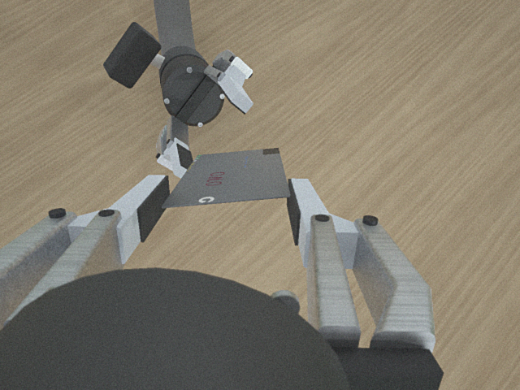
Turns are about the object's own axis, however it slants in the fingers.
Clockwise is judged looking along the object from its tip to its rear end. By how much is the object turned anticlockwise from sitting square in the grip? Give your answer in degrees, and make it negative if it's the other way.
-6.8

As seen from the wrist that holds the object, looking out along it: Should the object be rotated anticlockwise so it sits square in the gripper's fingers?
No

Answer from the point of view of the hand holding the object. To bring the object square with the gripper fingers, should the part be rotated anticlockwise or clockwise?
Clockwise

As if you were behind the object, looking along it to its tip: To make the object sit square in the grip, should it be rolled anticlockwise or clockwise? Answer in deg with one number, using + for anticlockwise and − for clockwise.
-6.8
